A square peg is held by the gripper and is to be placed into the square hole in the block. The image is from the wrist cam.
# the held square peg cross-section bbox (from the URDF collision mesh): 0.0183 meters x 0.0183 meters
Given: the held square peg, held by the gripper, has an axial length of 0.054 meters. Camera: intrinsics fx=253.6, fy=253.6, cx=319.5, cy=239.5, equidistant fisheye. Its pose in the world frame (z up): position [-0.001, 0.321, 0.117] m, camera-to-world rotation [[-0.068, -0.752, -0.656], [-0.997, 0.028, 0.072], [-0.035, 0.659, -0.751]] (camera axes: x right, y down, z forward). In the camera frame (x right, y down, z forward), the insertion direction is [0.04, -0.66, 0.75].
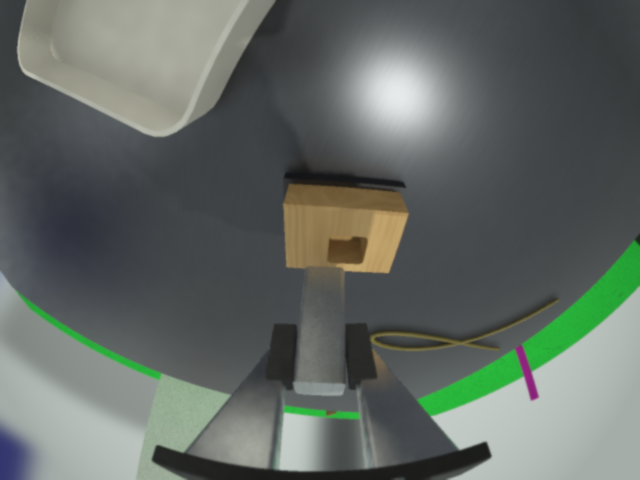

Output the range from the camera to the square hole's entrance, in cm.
12.6 cm

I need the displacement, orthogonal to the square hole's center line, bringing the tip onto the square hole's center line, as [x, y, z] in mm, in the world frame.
[7.9, -11.3, 0.0]

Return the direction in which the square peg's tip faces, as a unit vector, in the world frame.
[0.00, -0.01, -1.00]

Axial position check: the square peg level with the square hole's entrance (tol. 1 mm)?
No

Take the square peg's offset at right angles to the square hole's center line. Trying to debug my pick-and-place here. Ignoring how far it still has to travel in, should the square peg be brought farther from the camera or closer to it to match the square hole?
Closer

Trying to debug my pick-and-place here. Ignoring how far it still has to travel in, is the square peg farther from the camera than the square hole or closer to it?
Farther

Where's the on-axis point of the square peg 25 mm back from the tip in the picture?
x=322, y=324

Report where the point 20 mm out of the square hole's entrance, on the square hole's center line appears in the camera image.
x=348, y=282

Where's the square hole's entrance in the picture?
x=347, y=250

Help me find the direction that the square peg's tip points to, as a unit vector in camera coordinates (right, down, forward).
[0.05, -0.66, 0.75]

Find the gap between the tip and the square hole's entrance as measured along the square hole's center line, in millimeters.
12

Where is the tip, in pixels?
x=324, y=279

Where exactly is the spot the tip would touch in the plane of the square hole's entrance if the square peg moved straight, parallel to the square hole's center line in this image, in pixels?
x=325, y=262

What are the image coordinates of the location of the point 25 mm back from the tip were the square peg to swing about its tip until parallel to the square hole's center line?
x=323, y=324

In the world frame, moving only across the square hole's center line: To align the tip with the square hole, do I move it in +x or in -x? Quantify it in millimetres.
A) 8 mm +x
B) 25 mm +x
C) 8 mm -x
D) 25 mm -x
A
